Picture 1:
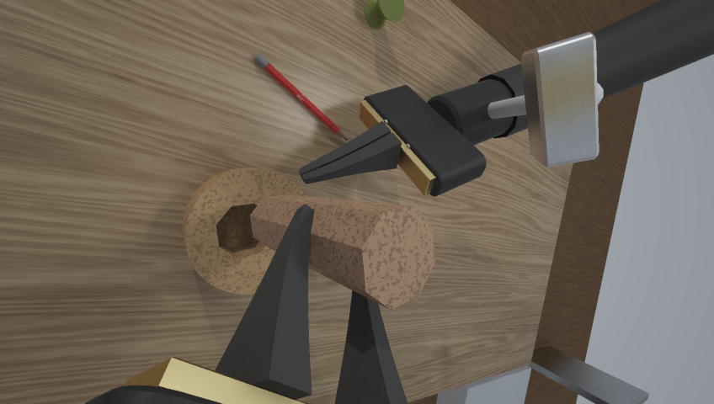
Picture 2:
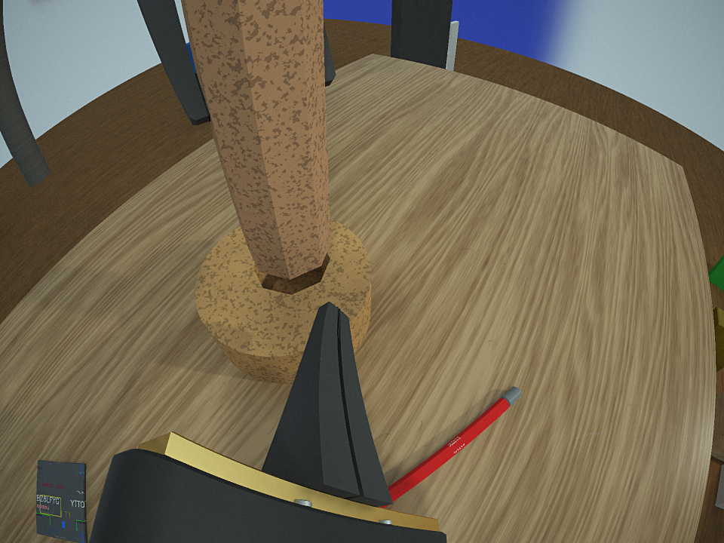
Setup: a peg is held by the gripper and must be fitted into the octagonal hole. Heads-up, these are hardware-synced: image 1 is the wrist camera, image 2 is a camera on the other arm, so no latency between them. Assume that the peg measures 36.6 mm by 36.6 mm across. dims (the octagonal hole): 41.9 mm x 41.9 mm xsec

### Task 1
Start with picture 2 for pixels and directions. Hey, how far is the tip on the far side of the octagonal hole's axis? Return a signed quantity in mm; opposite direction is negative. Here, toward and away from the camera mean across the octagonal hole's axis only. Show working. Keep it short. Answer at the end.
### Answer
Picture 2: tip at [289, 244], octagonal hole at [291, 262]
Picture 1: tip at [277, 221], octagonal hole at [246, 230]
Let g be the gap along the axis, d the offset away from picture 2's camera, and s the offset to the right in picture 2
s ≈ 1.3 mm
In picture 2 it looks 8.5 mm out along the axis: 0.66 g + 0.75 d = 8.5
In picture 1 it looks -18.6 mm across the axis (down is positive): 0.99 d - 0.12 s = -18.6
Solving: g = 34.0 mm, d = -18.6 mm
Final answer: -18.6
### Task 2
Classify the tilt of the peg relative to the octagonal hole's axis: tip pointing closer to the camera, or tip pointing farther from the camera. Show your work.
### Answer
If it were straight, the peg would be seen about 44° from end-on
It's seen about 40° from end-on
Its back end leans 44 - 40 = 4° closer to the camera, so its tip points farther from the camera
Final answer: farther
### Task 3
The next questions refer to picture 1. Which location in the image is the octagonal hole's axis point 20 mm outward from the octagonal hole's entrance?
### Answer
[252, 236]
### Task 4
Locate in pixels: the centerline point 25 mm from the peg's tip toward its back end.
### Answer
[291, 225]
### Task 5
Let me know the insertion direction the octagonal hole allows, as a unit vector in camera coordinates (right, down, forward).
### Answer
[-0.55, -0.12, 0.83]
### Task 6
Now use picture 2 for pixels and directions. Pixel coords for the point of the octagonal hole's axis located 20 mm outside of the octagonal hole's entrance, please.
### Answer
[285, 238]
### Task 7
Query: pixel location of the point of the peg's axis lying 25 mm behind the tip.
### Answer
[282, 206]
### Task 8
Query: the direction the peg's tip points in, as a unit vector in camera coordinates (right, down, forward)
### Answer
[-0.03, 0.56, 0.83]
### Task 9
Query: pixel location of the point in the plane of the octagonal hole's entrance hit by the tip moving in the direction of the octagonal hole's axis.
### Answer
[299, 287]
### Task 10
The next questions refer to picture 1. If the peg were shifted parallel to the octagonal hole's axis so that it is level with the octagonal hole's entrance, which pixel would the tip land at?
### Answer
[263, 214]
